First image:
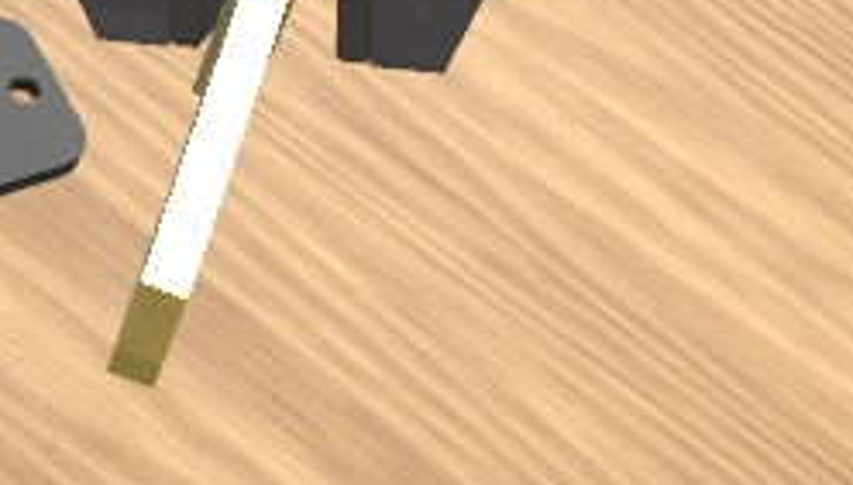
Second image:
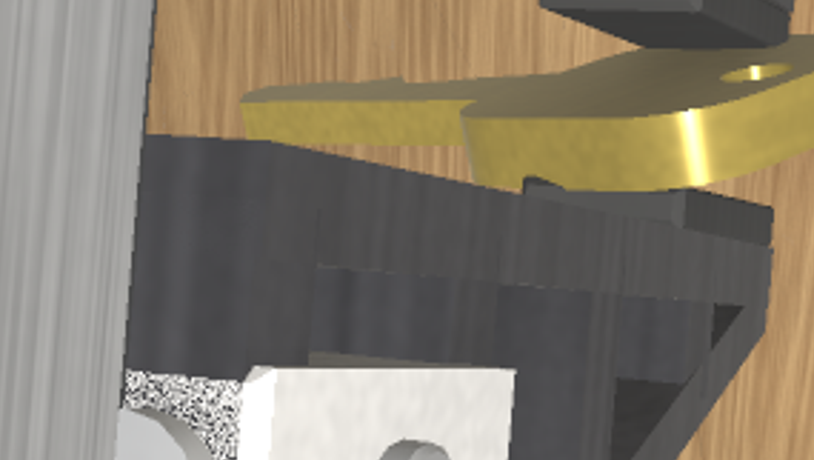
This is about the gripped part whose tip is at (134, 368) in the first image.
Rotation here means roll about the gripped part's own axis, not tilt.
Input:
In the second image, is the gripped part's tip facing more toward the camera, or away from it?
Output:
Away
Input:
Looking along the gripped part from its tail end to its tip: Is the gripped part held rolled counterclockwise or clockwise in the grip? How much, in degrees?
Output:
21 degrees counterclockwise
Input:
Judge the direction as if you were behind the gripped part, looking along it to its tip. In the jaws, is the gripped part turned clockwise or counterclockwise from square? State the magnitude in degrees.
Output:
21 degrees counterclockwise
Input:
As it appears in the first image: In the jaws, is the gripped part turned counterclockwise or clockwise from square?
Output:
Clockwise
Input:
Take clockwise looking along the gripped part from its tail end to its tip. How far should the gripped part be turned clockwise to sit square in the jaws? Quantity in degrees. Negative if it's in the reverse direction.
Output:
21
